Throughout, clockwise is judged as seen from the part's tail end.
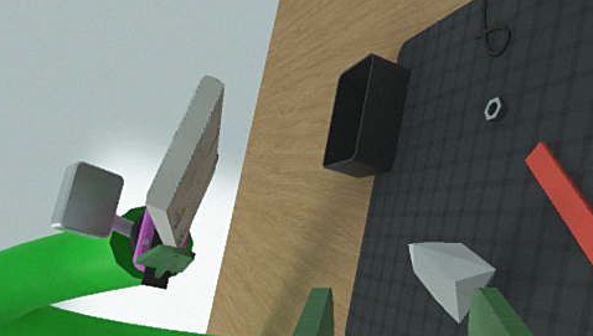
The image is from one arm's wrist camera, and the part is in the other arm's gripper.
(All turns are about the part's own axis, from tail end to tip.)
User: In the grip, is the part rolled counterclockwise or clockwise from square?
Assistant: counterclockwise
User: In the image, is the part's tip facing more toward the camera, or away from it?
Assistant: toward
